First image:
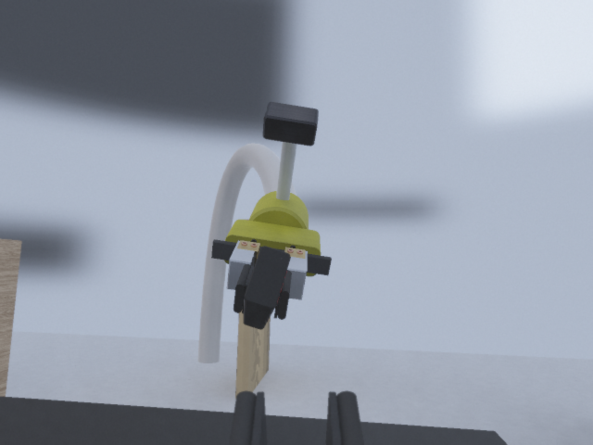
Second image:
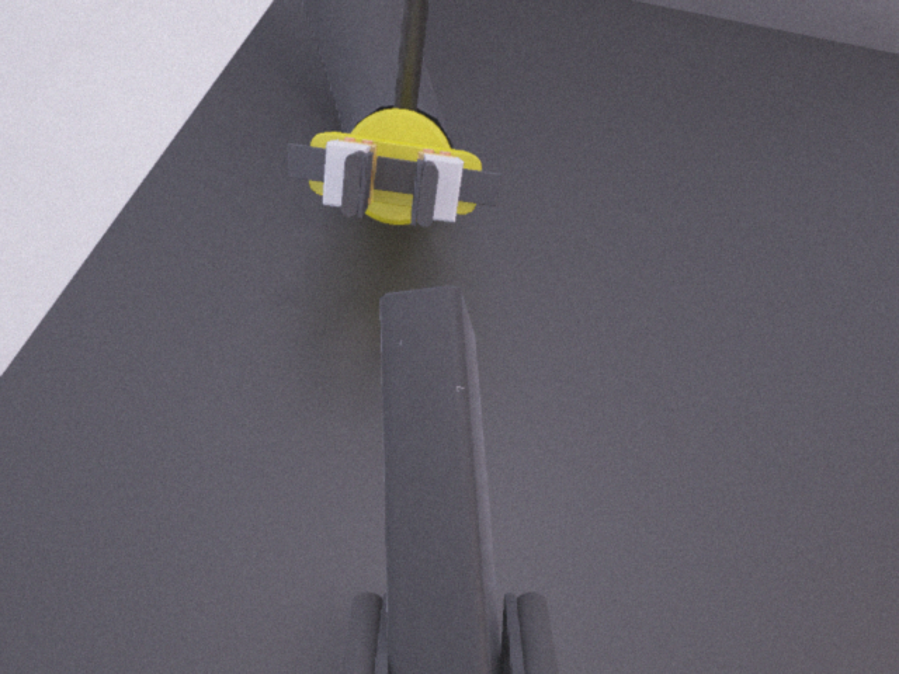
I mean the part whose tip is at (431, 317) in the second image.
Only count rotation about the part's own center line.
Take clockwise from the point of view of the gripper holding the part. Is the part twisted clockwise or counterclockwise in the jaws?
counterclockwise

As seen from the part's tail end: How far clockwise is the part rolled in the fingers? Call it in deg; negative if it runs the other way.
-8
